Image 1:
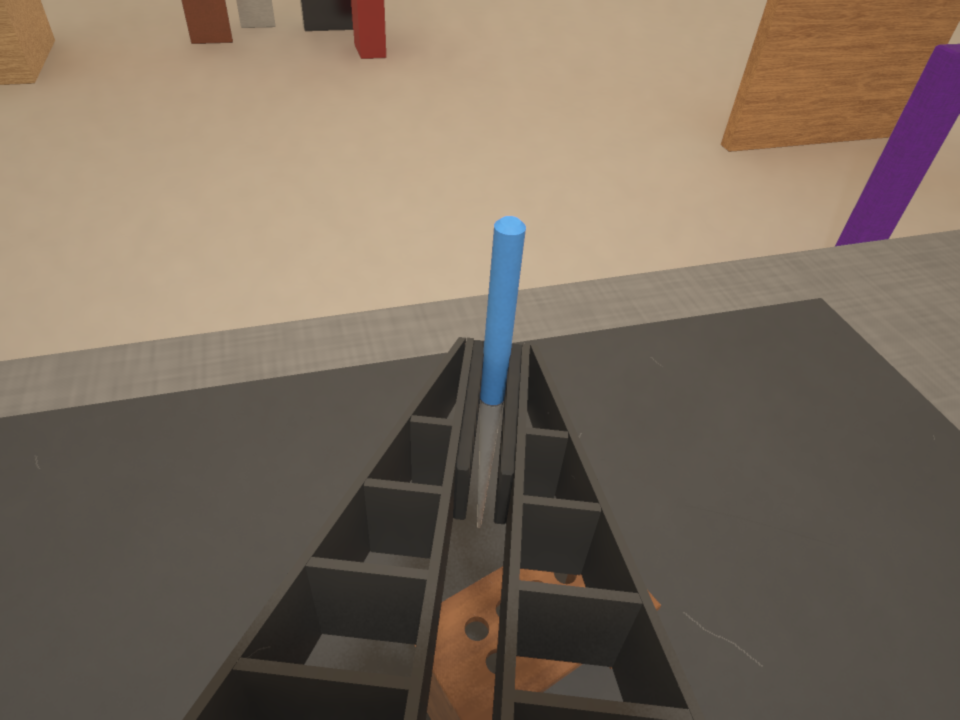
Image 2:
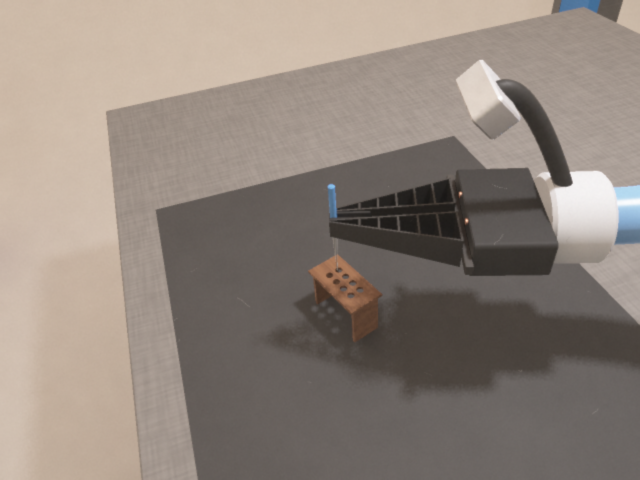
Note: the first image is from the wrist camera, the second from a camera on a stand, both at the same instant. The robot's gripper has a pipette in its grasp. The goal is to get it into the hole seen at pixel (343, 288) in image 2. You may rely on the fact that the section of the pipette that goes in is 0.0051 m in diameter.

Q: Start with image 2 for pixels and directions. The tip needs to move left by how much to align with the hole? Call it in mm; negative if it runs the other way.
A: -4.7

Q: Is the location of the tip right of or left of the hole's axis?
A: Left

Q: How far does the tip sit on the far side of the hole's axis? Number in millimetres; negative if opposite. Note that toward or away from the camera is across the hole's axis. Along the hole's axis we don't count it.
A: -11.1

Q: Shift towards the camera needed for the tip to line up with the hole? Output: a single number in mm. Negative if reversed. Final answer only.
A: -11.1
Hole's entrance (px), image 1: (507, 609)
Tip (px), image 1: (478, 526)
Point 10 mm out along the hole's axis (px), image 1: (510, 593)
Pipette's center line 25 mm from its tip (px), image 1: (484, 470)
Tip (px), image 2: (337, 270)
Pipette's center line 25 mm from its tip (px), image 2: (335, 250)
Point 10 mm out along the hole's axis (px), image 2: (343, 281)
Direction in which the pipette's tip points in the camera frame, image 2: [0.07, 0.73, 0.68]
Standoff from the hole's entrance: 37.4 mm
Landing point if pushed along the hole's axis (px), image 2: (339, 297)
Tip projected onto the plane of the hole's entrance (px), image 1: (472, 593)
